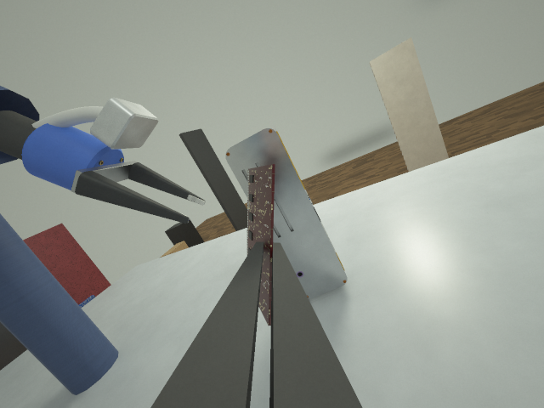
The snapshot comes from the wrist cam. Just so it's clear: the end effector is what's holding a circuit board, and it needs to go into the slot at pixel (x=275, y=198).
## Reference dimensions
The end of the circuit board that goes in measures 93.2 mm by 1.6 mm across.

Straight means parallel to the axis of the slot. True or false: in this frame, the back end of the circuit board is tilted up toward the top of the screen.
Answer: True
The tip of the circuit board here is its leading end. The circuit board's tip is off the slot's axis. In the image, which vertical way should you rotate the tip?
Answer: Up
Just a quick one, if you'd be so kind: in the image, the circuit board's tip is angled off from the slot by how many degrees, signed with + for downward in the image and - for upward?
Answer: +10°
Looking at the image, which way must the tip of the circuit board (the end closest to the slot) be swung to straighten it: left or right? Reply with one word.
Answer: right
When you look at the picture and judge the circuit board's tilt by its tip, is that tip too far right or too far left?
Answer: The tip is too far left.
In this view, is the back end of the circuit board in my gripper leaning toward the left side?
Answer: No
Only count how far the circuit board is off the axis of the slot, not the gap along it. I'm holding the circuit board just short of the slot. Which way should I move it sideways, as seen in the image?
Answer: Right.
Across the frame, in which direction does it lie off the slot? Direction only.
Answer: left
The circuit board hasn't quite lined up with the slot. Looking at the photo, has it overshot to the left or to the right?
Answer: It has overshot to the left.
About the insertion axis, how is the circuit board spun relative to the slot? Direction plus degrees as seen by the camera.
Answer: CW 30°
